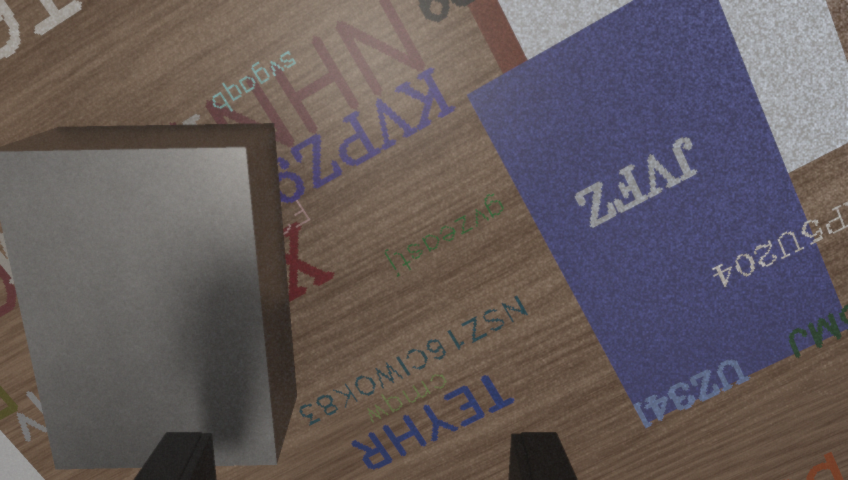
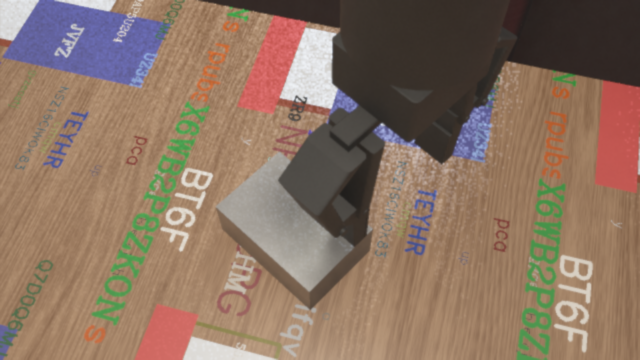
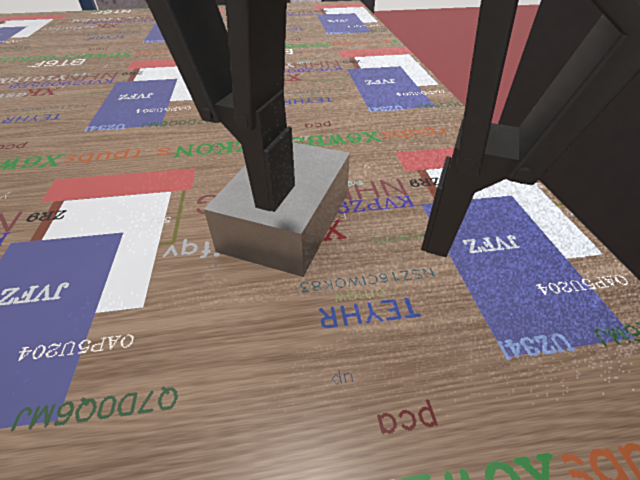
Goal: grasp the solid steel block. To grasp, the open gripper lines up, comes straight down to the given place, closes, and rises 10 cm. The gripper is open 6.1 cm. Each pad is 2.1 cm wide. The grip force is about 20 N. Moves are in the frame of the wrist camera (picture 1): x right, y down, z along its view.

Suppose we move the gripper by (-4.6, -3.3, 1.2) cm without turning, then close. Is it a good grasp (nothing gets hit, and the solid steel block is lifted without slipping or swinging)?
Yes.

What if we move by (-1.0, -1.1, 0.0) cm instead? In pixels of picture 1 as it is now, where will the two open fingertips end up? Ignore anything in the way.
(167, 421) and (458, 421)
